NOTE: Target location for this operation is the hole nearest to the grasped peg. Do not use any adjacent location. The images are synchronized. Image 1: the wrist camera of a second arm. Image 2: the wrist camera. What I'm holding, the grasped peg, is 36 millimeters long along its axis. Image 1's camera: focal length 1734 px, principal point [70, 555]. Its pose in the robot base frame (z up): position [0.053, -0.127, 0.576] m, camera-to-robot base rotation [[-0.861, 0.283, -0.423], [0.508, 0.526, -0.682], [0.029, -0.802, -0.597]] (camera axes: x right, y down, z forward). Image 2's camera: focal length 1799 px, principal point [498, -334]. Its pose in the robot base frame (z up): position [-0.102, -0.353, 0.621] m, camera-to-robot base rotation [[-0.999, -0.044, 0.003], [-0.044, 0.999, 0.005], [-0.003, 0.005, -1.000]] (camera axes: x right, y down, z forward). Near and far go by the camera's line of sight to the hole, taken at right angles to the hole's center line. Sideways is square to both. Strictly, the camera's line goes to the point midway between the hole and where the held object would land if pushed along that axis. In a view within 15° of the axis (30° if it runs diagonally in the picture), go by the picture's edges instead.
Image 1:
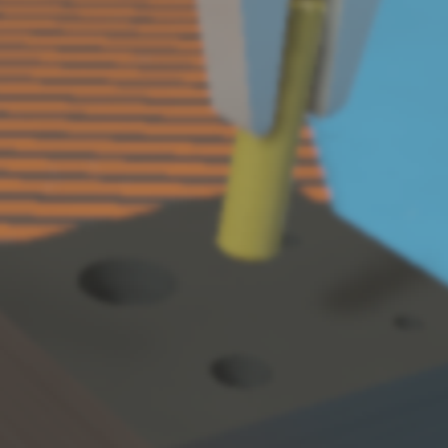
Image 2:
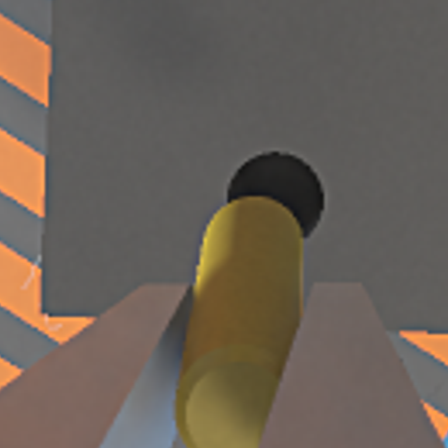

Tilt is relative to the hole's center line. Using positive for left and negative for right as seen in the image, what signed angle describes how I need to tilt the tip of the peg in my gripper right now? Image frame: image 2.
-6°
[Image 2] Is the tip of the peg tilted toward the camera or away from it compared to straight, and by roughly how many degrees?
Away from the camera, 3°
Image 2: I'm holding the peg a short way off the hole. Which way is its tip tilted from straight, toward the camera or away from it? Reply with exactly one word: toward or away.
away
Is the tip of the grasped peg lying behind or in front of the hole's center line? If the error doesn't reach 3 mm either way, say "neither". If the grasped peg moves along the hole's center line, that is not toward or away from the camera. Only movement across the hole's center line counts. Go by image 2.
neither
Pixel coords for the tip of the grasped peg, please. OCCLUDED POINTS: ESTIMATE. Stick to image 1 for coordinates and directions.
[247, 251]
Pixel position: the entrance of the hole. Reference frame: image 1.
[241, 371]
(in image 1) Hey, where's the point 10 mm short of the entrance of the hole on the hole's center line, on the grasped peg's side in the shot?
[247, 310]
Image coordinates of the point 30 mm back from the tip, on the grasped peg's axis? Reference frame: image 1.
[286, 37]
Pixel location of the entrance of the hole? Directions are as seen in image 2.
[275, 200]
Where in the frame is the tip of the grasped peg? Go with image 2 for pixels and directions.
[253, 242]
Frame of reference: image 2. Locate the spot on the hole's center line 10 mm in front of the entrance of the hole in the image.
[261, 233]
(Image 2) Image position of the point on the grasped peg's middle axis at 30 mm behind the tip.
[240, 378]
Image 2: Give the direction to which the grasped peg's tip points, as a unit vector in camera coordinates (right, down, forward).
[-0.11, 0.00, 0.99]
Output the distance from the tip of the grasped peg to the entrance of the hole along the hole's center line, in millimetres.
18.2 mm
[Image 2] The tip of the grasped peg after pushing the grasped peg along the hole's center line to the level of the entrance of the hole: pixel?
[279, 181]
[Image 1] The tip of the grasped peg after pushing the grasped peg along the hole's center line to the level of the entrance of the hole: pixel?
[235, 365]
